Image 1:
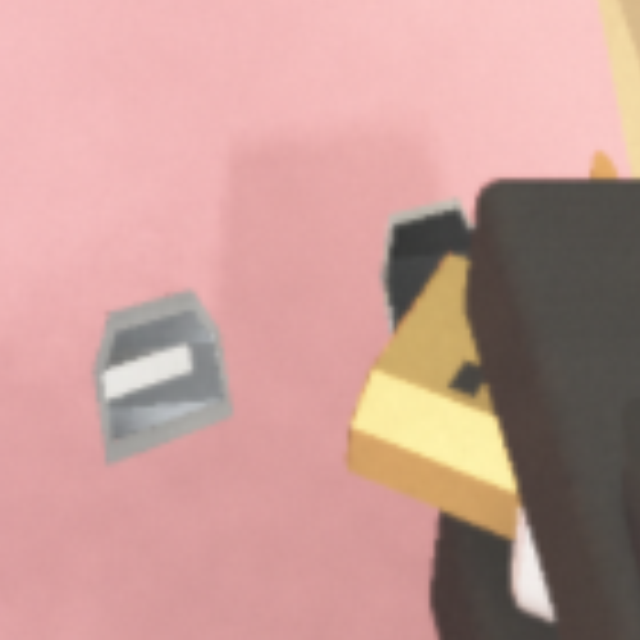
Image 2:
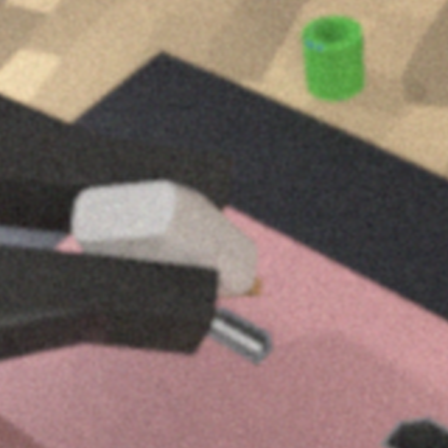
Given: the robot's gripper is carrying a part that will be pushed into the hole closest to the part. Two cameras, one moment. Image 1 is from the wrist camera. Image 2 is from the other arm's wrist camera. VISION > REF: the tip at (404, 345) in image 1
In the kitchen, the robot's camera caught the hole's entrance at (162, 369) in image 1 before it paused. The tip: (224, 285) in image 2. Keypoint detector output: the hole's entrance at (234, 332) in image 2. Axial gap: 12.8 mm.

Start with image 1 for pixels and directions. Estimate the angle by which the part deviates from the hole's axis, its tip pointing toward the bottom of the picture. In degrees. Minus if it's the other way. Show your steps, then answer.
Tip at (404, 345)
10 mm back along its center line: (606, 423)
If it were straight, that would be at (609, 324)
The difference has a component of 98.3 px toward the bottom of the picture
At about 22.52 px/mm, that's 98.3 / 22.52 = 4.4 mm
Its rear end leans asin(4.4 / 10) = 26° that way, so its tip points toward the top of the picture
=> -26

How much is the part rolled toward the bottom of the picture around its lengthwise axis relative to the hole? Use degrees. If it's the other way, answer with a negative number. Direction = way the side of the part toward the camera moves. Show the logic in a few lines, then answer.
Across its tip, its midline runs from (400, 381) to (408, 308)
Matched to the hole, that would run from (392, 390) to (416, 300)
So it's rolled about 29° toward the bottom of the picture
=> 29
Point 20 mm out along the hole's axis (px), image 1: (550, 330)
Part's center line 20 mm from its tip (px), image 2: (171, 247)
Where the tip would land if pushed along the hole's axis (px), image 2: (235, 332)
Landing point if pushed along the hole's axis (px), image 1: (162, 369)

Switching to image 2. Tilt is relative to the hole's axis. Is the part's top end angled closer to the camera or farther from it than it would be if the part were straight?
It's angled closer to the camera.

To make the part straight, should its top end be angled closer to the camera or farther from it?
It should be angled farther from the camera.

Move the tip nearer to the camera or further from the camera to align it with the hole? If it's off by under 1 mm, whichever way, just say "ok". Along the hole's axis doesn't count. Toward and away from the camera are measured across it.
ok
